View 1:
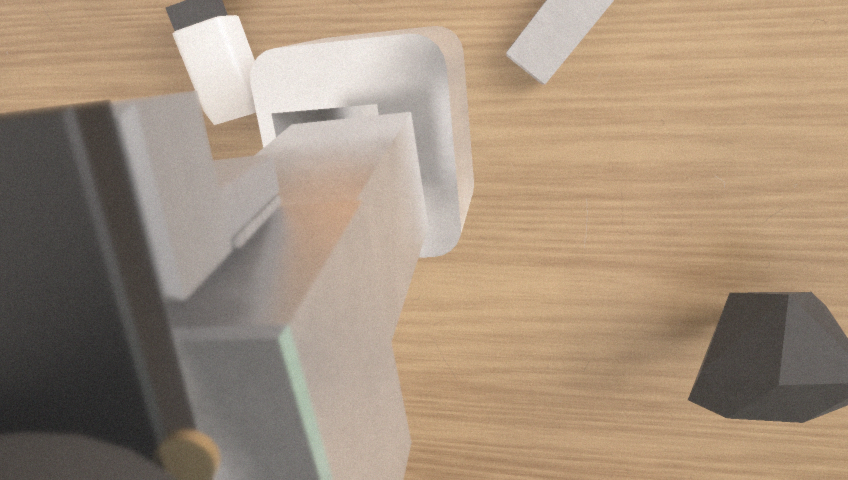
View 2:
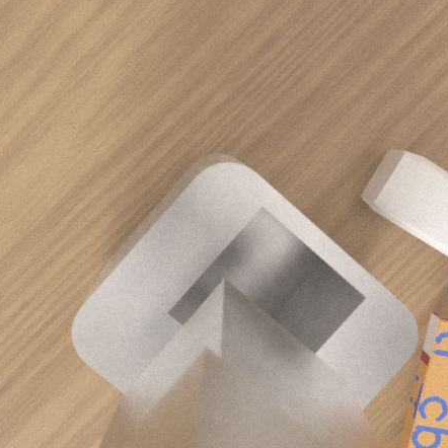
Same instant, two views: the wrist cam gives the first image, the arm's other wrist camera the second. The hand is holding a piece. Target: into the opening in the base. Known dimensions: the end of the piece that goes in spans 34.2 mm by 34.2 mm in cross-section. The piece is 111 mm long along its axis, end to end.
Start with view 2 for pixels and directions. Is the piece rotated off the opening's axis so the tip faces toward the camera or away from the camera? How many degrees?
Away, 4°
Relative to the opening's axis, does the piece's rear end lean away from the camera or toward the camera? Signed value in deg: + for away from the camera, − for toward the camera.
-4
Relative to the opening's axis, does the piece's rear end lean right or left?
Left
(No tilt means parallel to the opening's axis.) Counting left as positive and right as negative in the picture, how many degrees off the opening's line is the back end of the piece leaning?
3°
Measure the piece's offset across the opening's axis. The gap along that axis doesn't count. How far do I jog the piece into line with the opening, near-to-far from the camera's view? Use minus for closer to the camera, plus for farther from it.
-8.7 mm
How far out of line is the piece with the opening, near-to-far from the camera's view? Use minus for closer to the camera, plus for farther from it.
+8.7 mm
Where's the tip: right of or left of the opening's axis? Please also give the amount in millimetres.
Left, 13.0 mm
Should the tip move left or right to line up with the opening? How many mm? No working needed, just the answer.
Right, 13.0 mm
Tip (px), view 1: (361, 176)
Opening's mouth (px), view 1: (332, 163)
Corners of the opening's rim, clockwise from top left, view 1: (271, 113), (377, 104), (391, 211), (291, 216)
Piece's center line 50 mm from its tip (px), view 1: (306, 260)
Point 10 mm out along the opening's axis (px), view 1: (322, 171)
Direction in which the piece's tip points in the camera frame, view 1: [0.15, -0.45, 0.88]
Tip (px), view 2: (233, 389)
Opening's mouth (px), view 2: (267, 305)
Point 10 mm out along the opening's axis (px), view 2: (273, 318)
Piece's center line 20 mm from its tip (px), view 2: (234, 430)
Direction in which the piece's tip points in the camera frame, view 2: [0.00, -0.07, 1.00]
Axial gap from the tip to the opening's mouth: 21.1 mm
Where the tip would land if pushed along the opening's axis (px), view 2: (227, 352)
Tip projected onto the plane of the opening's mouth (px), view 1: (378, 158)
